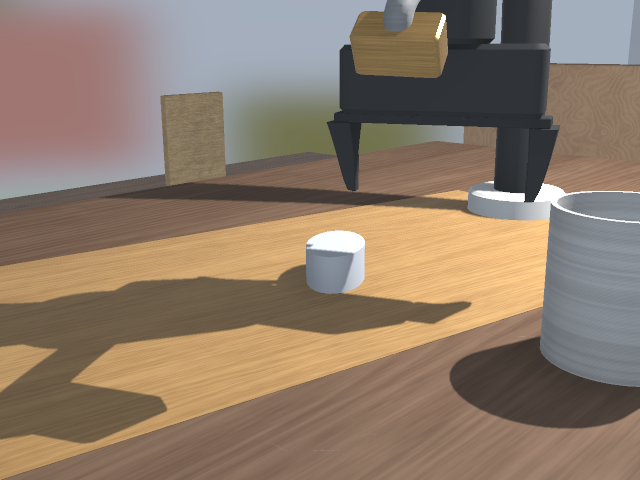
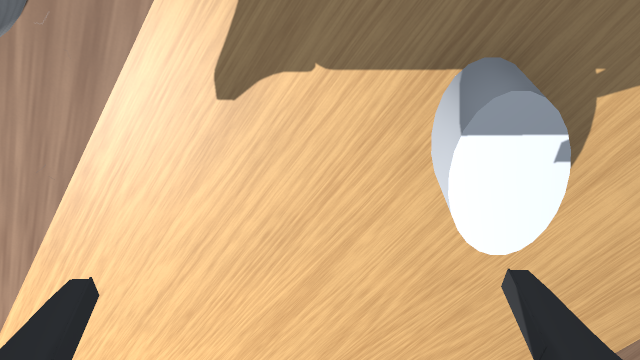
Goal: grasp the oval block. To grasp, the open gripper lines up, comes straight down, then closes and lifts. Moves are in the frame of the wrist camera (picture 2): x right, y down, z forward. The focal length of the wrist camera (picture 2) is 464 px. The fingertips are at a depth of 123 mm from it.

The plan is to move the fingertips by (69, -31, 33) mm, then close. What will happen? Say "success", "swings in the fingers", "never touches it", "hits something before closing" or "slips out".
success
